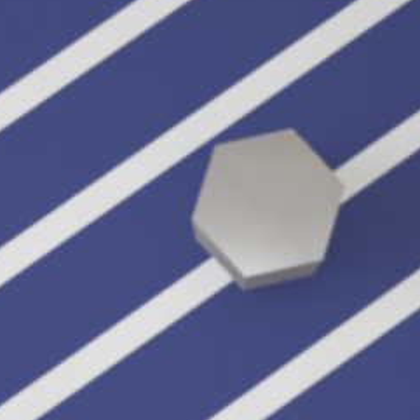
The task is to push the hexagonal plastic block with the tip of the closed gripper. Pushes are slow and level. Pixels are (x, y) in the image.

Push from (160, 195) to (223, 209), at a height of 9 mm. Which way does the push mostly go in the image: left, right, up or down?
right

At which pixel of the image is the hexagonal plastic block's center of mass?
(266, 213)

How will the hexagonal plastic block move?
It slides along with almost no turn.
